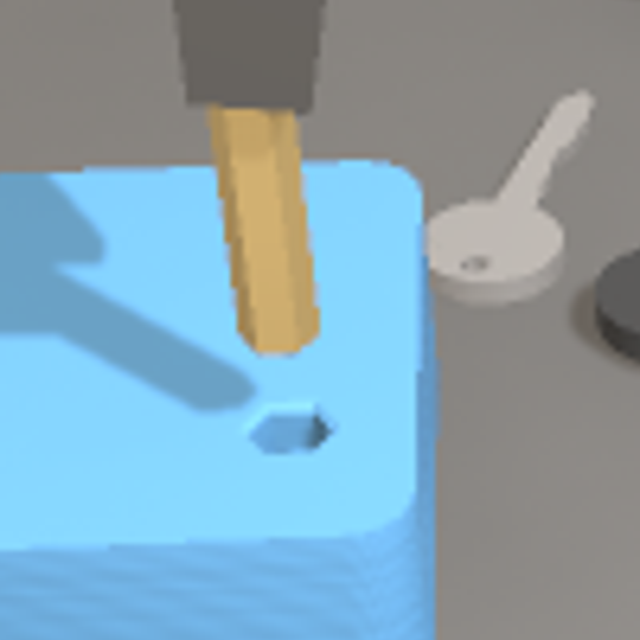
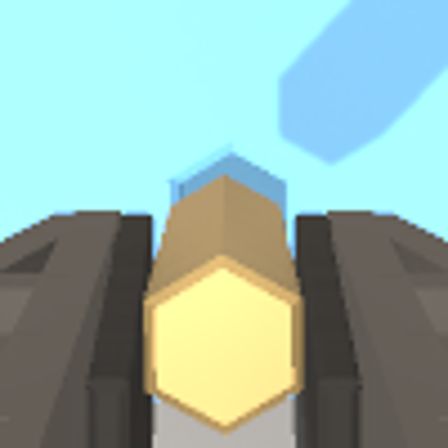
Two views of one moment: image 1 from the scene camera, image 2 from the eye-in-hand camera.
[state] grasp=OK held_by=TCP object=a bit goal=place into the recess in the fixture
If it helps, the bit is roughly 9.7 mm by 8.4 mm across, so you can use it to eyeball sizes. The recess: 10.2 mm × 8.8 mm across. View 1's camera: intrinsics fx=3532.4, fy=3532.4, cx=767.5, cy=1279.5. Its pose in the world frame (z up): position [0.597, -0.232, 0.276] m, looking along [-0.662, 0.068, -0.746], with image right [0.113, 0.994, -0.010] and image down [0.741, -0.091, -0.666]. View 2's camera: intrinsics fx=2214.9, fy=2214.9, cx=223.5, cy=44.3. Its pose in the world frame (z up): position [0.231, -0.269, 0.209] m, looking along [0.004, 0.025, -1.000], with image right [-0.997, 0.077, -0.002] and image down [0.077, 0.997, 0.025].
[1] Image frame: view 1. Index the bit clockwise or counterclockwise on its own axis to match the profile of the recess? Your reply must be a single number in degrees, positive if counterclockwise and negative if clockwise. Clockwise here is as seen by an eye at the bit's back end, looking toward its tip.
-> 0
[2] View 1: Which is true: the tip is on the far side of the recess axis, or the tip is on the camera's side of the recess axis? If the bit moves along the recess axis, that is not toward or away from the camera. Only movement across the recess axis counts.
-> Camera's side
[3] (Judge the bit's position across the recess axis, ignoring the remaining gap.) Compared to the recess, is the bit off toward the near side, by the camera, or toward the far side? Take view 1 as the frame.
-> Toward the near side, 0.7 mm.
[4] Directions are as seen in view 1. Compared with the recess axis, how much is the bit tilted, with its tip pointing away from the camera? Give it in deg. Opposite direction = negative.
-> 0
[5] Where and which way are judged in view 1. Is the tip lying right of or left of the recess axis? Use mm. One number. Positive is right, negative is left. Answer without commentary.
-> 0.3
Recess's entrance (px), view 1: (289, 427)
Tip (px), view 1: (280, 337)
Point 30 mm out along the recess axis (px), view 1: (260, 205)
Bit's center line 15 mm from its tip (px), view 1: (265, 224)
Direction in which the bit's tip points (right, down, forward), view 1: [0.01, 0.67, 0.75]
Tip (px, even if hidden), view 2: (225, 236)
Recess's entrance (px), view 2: (233, 214)
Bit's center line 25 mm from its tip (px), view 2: (224, 279)
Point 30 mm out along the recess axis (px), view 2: (234, 258)
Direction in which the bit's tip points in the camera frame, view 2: [0.00, -0.02, 1.00]
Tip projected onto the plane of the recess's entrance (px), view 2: (225, 219)
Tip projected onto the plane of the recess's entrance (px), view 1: (292, 430)
